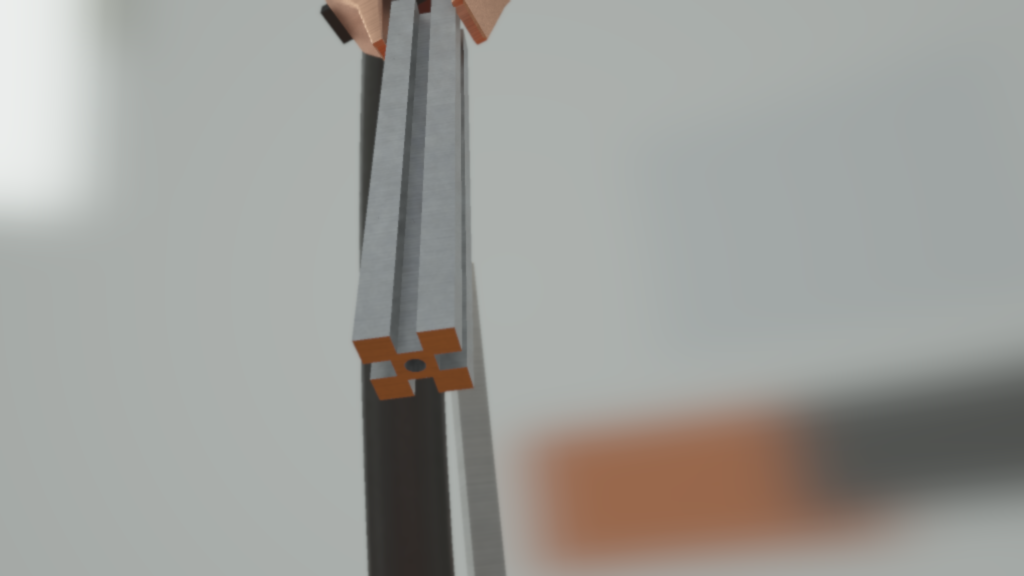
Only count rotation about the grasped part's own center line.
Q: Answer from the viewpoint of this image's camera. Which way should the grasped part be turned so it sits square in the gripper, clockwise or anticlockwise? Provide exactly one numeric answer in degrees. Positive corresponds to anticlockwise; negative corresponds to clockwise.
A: 19
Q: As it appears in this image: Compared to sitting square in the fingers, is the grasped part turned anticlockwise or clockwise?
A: clockwise
